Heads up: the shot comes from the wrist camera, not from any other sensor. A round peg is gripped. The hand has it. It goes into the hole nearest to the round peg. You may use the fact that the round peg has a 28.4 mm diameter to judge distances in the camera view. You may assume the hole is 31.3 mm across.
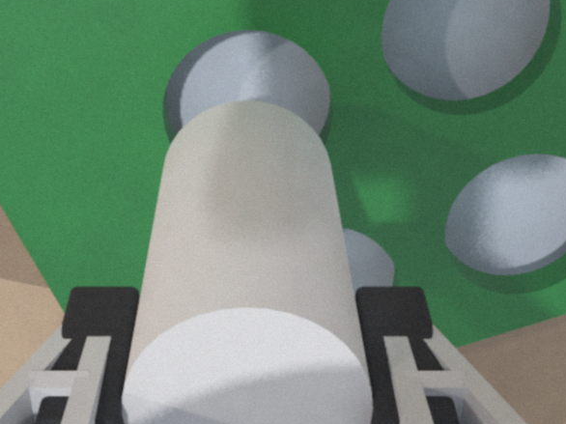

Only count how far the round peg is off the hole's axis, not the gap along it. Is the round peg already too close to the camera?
No
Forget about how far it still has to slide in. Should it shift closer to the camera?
Yes
